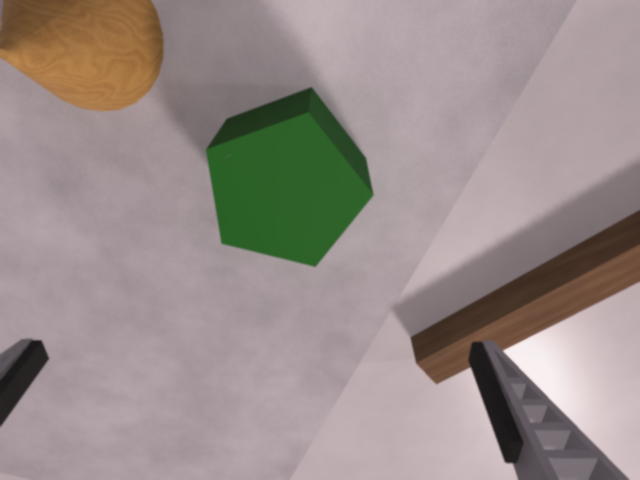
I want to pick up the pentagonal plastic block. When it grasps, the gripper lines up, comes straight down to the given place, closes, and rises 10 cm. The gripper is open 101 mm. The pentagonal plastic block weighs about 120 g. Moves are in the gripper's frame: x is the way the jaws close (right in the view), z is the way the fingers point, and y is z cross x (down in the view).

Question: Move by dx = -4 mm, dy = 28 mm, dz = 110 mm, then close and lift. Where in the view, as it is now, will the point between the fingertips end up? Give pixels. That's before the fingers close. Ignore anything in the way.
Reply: (282, 228)

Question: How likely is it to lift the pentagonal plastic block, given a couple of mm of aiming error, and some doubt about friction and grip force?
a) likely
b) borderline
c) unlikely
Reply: b
